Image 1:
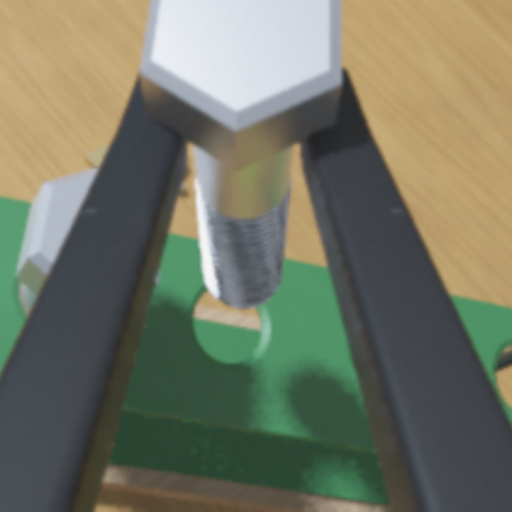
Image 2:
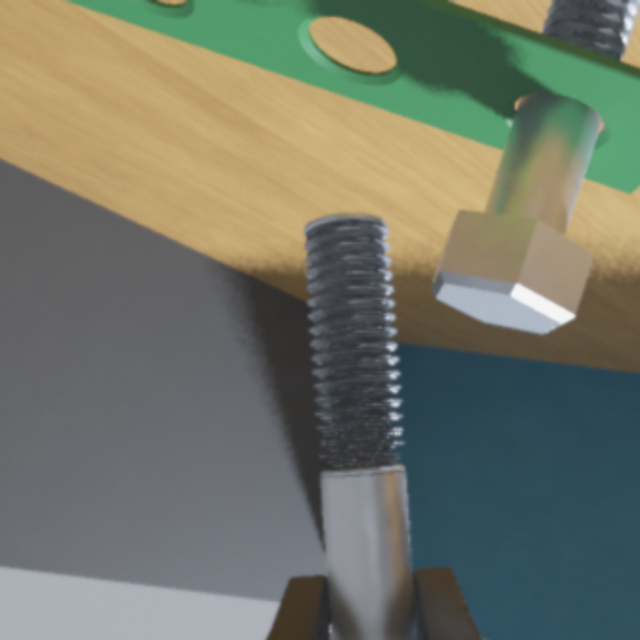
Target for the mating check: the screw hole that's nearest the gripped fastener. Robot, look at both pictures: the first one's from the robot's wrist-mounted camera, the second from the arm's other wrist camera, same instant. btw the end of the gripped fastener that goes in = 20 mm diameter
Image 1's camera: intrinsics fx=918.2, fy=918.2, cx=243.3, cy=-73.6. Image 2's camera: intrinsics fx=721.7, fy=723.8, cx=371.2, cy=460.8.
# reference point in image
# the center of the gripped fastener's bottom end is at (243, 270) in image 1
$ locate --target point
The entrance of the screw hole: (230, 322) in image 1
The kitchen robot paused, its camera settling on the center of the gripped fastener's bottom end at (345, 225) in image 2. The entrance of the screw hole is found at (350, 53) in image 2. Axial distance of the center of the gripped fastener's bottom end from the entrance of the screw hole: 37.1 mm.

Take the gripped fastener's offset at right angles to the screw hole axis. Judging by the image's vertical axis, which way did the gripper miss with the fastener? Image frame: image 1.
Up
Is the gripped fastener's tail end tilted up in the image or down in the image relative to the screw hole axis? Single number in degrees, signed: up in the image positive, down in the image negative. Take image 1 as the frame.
0
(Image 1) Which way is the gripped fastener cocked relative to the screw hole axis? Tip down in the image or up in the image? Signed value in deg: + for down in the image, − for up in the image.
0
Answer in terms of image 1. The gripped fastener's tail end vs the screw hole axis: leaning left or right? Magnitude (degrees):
Left, 22°
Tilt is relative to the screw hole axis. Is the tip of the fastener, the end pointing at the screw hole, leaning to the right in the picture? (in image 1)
Yes
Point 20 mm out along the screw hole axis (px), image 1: (257, 301)
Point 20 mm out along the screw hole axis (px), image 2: (323, 138)
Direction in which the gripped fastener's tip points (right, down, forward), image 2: [-0.07, -1.00, -0.01]
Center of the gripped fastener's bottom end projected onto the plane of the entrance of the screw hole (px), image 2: (395, 69)
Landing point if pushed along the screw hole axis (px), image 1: (194, 313)
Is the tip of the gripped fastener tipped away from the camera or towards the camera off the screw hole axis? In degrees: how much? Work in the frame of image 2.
Away, 4°
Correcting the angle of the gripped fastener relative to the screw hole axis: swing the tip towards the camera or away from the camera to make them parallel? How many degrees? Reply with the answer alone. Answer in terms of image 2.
Towards, 4°
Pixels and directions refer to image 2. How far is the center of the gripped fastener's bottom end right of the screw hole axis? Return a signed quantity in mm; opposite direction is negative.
+11
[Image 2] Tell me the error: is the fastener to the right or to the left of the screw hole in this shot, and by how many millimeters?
To the right, 11 millimeters
